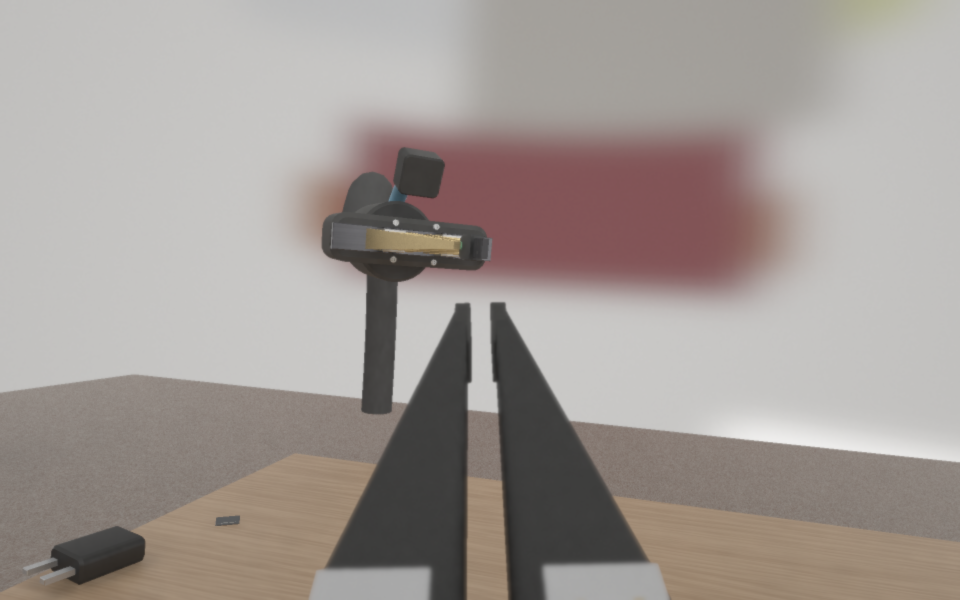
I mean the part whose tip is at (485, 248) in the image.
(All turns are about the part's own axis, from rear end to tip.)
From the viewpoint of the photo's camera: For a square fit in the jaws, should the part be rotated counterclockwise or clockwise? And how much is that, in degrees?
0°
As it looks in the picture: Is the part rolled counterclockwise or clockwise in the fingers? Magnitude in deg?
0°
